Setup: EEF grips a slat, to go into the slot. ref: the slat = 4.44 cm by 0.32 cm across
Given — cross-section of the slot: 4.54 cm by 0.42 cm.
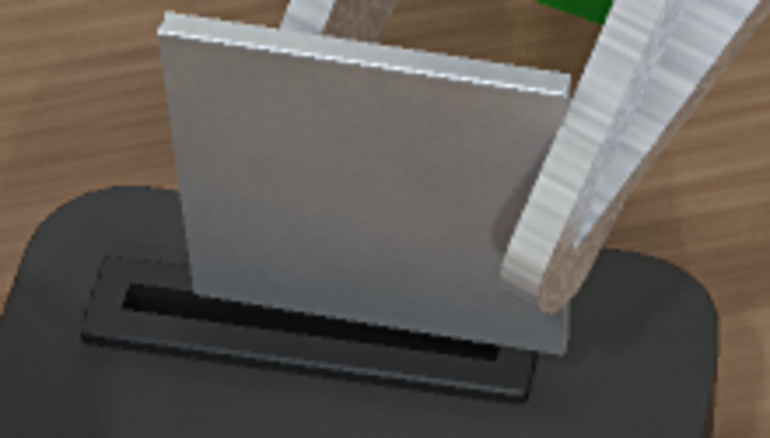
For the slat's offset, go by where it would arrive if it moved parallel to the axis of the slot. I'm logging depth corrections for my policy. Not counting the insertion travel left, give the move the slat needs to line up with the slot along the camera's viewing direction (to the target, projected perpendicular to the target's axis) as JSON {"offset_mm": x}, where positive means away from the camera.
{"offset_mm": 3}

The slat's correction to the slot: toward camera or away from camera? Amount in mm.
Away from camera, 3 mm.

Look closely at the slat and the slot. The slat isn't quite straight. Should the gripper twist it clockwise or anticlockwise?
anticlockwise

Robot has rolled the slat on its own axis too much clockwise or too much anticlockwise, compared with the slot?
clockwise

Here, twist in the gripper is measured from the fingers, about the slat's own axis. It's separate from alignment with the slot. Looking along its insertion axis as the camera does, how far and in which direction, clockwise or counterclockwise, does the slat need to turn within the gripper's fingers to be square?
It needs to turn 23.6° clockwise in the fingers.

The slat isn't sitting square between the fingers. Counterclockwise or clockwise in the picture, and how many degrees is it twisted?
Counterclockwise, 23.6°

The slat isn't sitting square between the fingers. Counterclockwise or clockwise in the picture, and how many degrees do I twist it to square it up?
Clockwise, 23.6°

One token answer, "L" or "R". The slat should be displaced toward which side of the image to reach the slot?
L
